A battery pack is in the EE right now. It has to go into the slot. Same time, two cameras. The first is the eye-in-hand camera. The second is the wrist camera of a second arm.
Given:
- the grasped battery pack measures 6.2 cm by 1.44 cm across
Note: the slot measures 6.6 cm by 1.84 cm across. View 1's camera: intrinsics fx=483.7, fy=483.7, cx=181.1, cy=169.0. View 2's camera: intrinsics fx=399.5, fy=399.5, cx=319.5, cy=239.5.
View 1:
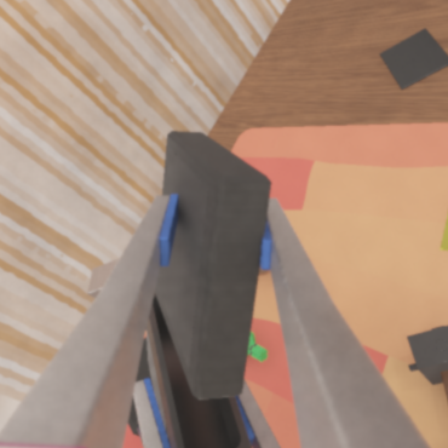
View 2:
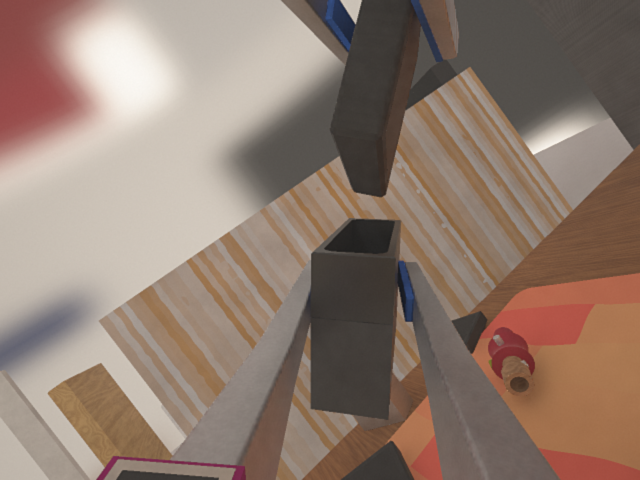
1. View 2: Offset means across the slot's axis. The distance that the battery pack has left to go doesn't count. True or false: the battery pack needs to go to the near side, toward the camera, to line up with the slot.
False
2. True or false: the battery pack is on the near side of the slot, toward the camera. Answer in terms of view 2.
True
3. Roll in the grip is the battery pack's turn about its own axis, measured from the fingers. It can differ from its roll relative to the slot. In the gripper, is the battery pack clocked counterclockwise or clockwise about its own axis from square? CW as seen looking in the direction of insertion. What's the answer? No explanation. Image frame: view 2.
counterclockwise
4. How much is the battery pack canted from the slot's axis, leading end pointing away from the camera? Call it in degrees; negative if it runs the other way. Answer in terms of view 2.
-18.5
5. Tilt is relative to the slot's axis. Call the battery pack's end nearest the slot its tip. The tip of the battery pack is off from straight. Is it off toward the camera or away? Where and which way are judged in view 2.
toward
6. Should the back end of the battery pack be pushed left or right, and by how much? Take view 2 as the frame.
Left, 11.4°
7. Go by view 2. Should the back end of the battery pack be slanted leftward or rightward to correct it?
It should be slanted leftward.
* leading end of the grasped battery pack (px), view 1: [190, 335]
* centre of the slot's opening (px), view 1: [190, 361]
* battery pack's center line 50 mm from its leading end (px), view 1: [206, 191]
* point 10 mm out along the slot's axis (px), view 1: [191, 344]
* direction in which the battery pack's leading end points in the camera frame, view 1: [-0.09, 0.97, 0.24]
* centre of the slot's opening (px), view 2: [366, 232]
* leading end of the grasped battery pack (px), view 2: [362, 172]
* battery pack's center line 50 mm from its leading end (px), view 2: [394, 36]
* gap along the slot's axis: 0.0212 m
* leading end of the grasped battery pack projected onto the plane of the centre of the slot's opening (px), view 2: [360, 234]
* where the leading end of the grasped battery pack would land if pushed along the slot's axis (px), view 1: [189, 372]
